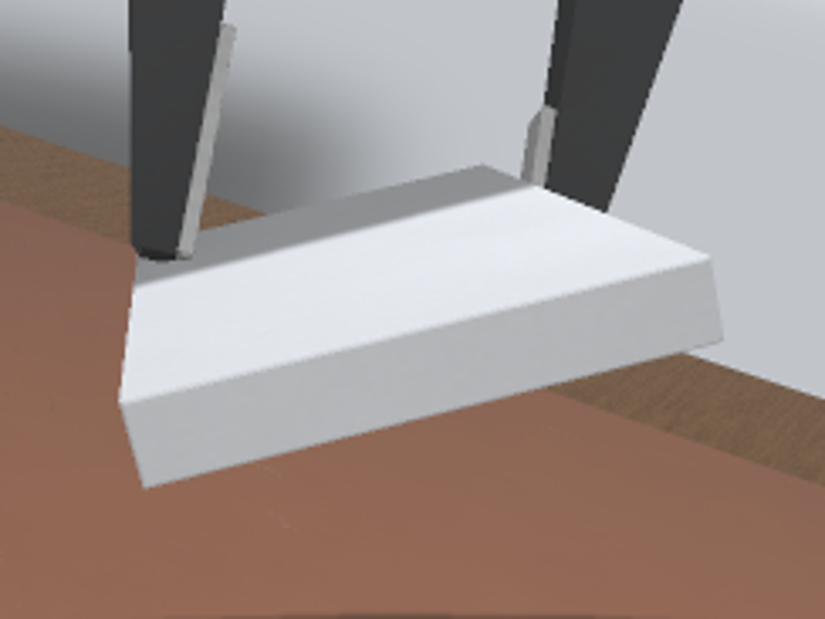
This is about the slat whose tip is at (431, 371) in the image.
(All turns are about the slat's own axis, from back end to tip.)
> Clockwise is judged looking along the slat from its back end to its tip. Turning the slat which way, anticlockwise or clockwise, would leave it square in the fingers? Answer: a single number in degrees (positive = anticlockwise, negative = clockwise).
26.1
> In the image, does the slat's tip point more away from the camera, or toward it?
toward
